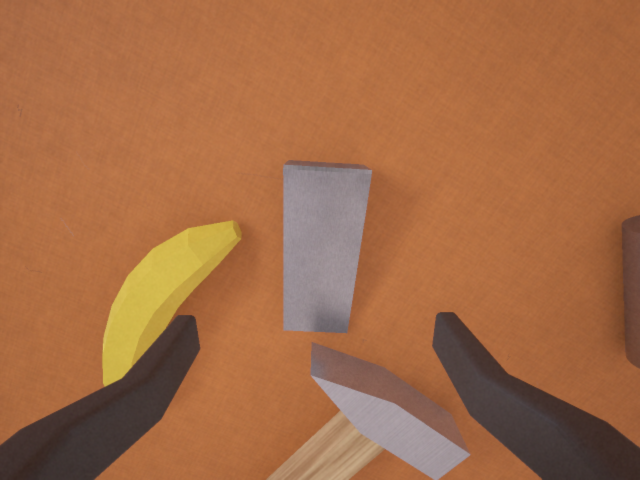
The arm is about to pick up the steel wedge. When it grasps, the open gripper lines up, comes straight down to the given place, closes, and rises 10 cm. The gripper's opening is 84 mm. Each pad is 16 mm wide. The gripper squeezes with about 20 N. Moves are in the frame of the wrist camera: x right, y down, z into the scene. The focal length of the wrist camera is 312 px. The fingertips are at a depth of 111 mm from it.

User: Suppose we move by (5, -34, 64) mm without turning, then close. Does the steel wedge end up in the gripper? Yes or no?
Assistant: Yes

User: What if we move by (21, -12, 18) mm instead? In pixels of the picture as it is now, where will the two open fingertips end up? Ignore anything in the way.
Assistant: (264, 291) and (467, 288)

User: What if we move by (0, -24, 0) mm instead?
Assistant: (198, 266) and (433, 263)

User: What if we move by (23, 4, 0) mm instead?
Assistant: (263, 346) and (499, 343)

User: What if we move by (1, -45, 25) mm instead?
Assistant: (223, 212) and (416, 210)

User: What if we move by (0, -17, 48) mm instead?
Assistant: (235, 272) and (399, 270)

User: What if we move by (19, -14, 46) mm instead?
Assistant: (271, 279) and (438, 277)

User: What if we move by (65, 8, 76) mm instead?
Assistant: (355, 309) and (495, 307)
